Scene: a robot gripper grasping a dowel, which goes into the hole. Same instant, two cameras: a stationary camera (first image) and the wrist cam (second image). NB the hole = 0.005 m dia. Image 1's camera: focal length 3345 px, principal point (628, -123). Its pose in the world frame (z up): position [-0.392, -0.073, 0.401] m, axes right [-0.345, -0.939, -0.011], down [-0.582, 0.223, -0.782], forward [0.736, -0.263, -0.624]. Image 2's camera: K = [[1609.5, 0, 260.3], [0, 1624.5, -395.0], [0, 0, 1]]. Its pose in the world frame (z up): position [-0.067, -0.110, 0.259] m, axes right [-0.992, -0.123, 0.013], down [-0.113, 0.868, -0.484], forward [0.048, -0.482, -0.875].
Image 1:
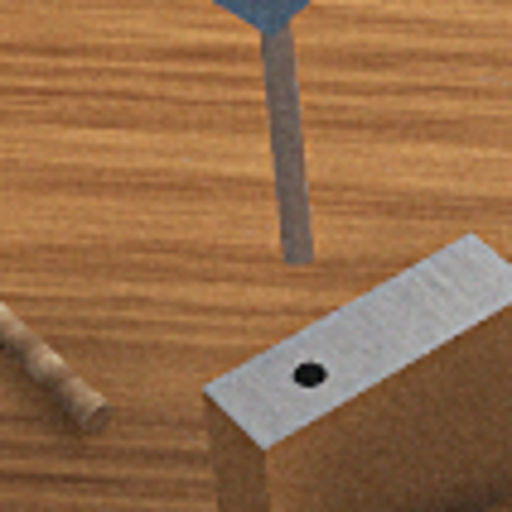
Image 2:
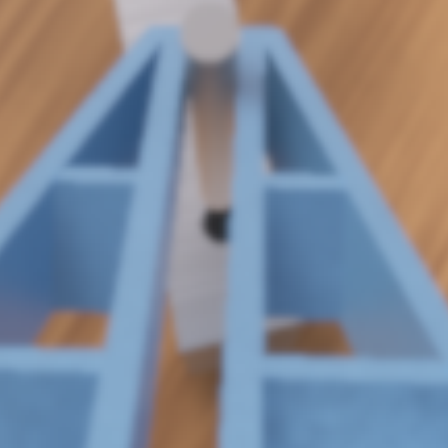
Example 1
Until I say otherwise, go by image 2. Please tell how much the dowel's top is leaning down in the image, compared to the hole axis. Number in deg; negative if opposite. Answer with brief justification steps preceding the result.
Bottom at (218, 188)
50 mm back along its center line: (212, 88)
If it were straight, that would be at (212, 90)
The difference has a component of 1.2 px up in the image
At about 11.81 px/mm, that's 1.2 / 11.81 = 0.1 mm
Its top leans asin(0.1 / 50) = 0° that way
=> 0
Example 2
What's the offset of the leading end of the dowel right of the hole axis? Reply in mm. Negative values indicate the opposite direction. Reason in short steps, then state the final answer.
Bottom at (218, 188), hole at (220, 223)
Gap along the axis ≈ 24.6 mm
Pushed straight in, it lands at (220, 221)
Its miss has a component of 0.2 px left
Scale that way ≈ 7.84 px/mm
Offset = 0.2 / 7.84 = 0.0 mm
=> 0.0
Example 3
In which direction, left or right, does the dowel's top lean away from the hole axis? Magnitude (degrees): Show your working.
Bottom at (218, 188)
50 mm back along its center line: (212, 88)
If it were straight, that would be at (212, 90)
The difference has a component of 0.1 px right
At about 11.49 px/mm, that's 0.1 / 11.49 = 0.0 mm
Its top leans asin(0.0 / 50) = 0° that way
=> 0°
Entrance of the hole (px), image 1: (310, 374)
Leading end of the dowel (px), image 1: (298, 255)
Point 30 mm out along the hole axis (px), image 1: (294, 228)
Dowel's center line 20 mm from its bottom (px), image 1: (288, 152)
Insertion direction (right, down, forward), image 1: [0.01, 0.78, 0.62]
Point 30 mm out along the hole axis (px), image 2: (218, 181)
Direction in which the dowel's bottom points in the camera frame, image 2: [-0.01, 0.49, 0.87]
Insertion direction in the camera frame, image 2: [-0.01, 0.48, 0.87]
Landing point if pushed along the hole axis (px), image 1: (311, 374)
